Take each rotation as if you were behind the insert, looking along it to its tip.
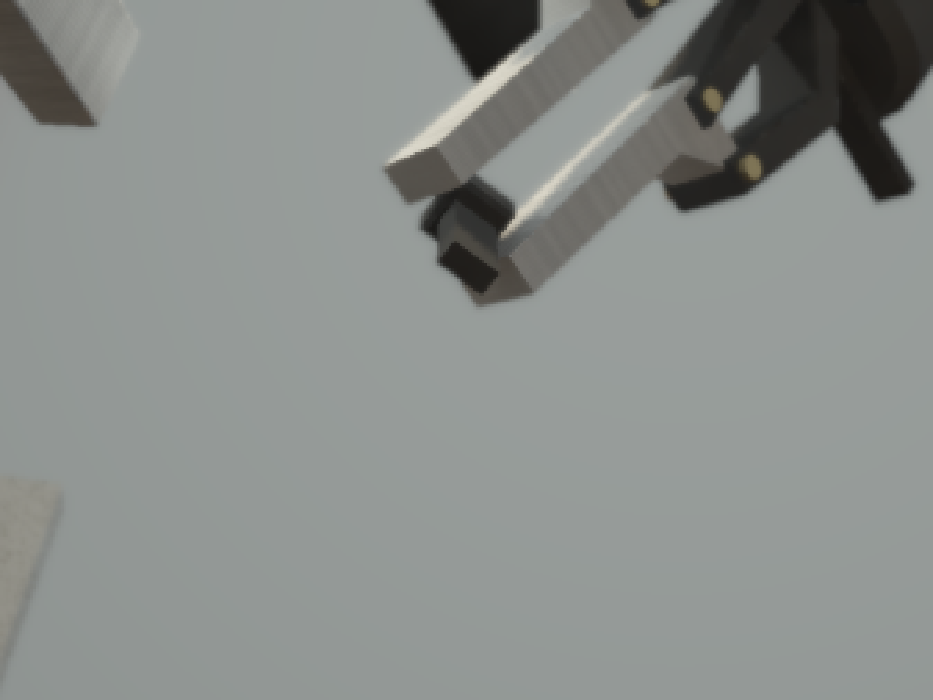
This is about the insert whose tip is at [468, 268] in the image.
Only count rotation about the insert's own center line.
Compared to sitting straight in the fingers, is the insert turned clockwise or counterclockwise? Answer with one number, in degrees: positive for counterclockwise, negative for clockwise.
-20
